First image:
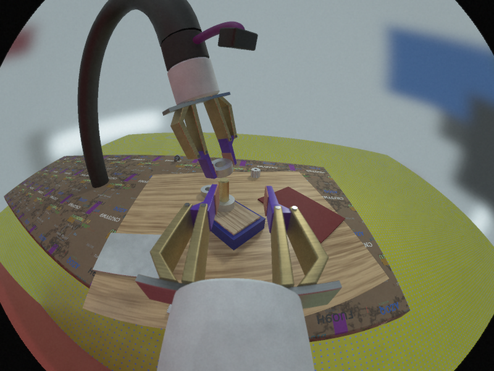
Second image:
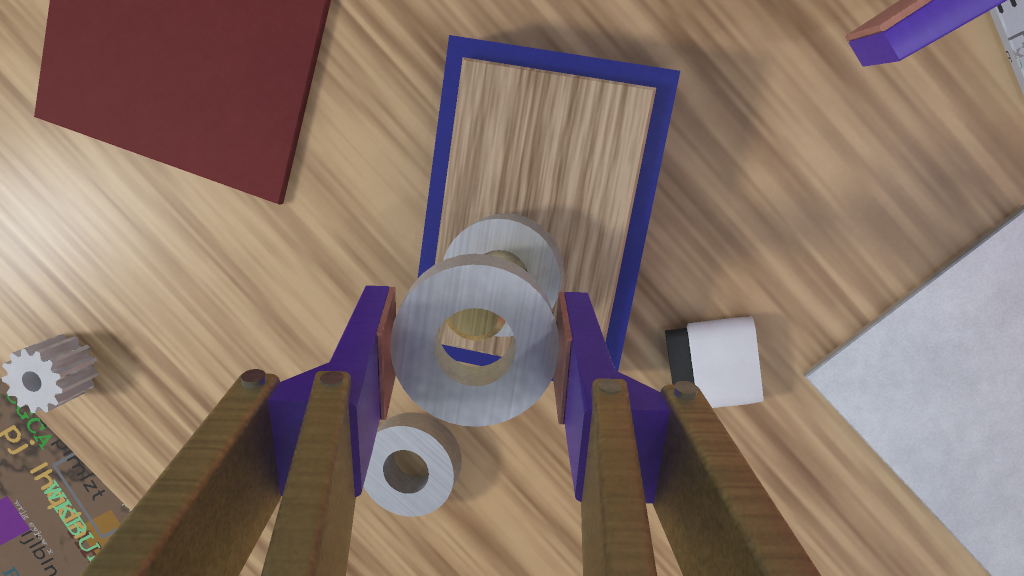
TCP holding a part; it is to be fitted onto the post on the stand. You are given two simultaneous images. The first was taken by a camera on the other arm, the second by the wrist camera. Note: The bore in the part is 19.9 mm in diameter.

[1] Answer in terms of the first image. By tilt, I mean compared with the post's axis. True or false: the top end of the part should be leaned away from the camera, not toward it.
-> True

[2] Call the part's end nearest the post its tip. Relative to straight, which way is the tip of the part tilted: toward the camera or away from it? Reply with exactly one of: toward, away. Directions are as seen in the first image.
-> away

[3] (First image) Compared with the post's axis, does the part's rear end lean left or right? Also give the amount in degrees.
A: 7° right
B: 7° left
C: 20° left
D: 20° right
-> B

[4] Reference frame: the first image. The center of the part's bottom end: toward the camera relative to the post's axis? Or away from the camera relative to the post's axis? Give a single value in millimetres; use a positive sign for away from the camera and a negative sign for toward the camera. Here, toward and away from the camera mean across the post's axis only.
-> -3

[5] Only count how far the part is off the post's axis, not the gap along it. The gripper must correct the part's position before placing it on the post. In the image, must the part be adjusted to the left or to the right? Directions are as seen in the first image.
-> To the right

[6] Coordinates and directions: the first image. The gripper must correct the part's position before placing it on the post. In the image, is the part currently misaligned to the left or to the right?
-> To the left
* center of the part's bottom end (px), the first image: [221, 171]
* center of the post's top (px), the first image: [223, 179]
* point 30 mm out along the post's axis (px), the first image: [223, 163]
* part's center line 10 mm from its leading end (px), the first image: [220, 166]
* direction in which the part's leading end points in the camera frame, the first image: [0.05, 0.80, 0.60]
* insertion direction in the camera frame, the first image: [-0.06, 0.88, 0.47]
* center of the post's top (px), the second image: [473, 310]
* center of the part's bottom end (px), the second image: [476, 330]
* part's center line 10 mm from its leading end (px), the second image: [475, 342]
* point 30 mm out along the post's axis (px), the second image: [447, 341]
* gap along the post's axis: 17 mm
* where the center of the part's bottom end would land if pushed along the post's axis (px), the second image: [489, 313]
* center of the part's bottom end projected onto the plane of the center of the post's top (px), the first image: [221, 180]

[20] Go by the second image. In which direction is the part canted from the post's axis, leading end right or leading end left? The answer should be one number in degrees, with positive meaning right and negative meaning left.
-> -11
